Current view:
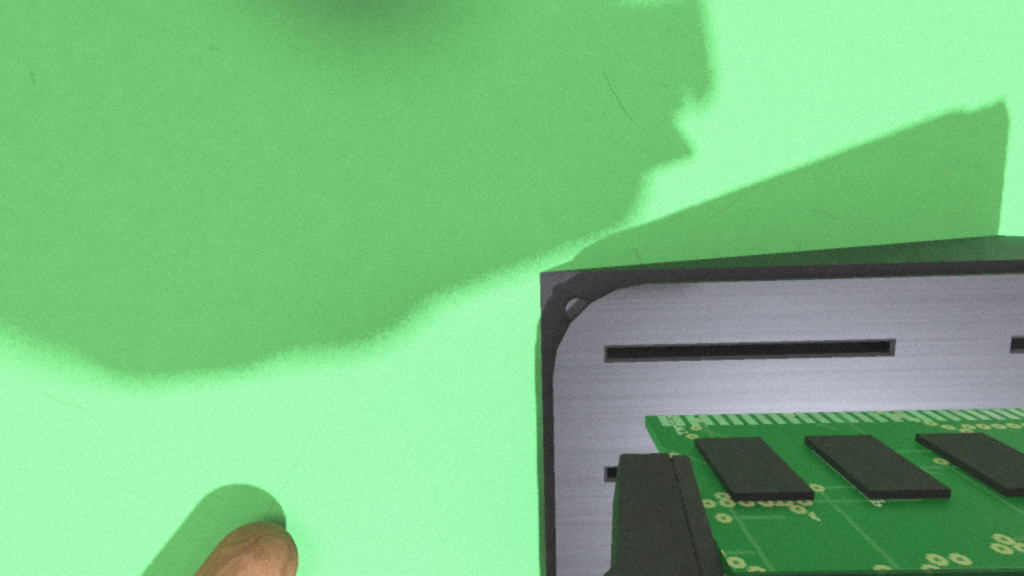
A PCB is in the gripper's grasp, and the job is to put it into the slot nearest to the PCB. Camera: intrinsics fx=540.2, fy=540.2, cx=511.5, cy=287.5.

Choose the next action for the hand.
It's lined up and straight, so slide it straight in.

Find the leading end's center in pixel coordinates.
(844, 416)

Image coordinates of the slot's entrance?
(748, 350)

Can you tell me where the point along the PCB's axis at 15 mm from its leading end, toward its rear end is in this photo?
(918, 466)

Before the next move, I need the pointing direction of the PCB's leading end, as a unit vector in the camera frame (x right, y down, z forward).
[0.02, -0.16, 0.99]

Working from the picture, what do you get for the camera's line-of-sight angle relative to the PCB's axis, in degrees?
37

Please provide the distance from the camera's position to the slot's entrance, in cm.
12.4 cm

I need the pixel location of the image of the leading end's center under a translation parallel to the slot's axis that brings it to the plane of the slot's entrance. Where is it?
(747, 350)

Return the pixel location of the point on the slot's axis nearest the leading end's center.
(846, 416)

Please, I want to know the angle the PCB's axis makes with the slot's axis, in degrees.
0
